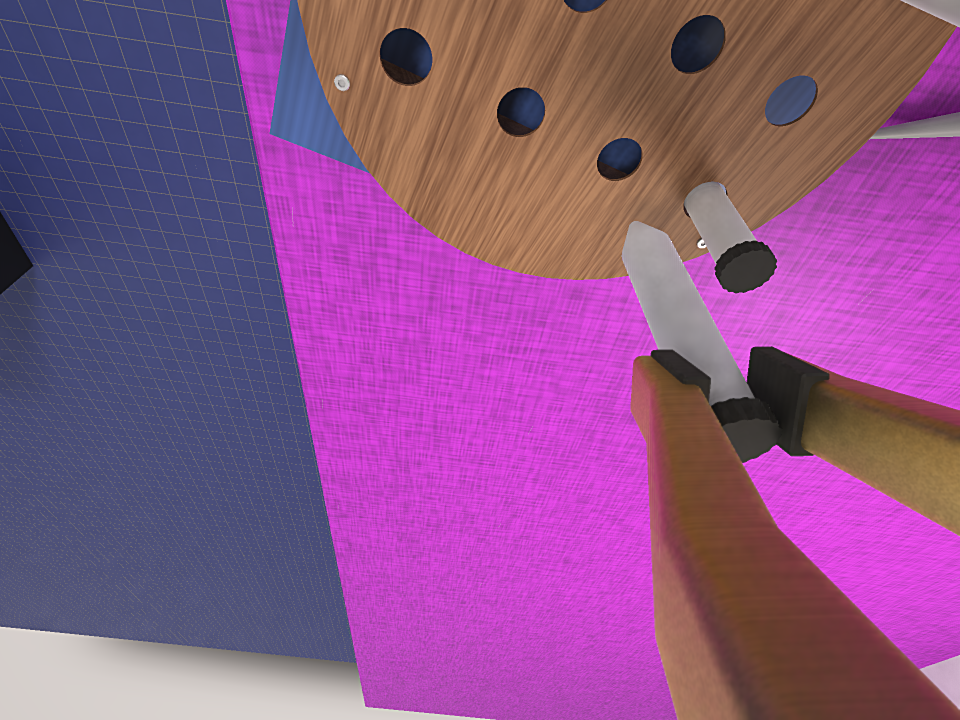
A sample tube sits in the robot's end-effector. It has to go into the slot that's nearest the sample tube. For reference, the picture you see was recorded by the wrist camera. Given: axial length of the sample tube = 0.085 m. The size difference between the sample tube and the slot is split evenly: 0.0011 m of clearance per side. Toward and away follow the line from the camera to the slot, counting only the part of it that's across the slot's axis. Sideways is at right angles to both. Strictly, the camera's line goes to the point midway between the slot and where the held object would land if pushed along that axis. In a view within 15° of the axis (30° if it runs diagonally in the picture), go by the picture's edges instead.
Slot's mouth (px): (619, 160)
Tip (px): (634, 225)
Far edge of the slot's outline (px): (626, 178)
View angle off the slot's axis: 30°
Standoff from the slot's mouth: 43 mm
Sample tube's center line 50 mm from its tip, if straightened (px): (677, 331)
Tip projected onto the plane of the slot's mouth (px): (609, 163)

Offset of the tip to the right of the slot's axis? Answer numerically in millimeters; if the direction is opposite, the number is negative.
-4

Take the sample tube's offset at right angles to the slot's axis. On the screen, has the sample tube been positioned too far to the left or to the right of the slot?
It has been positioned too far to the left.
